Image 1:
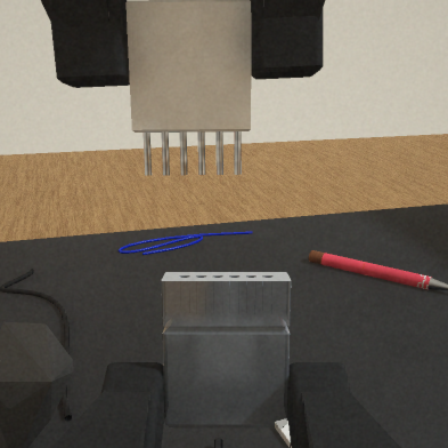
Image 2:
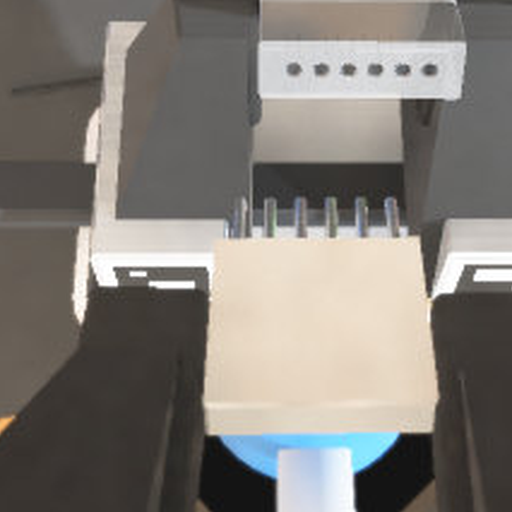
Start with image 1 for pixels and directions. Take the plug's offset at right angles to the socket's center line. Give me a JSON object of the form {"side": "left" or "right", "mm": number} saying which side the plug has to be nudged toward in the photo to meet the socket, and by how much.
{"side": "right", "mm": 4.8}
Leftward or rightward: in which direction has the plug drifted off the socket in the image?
Leftward
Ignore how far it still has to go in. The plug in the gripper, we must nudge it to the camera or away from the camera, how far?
Away from the camera, 2.7 mm.
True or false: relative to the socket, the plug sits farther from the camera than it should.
False
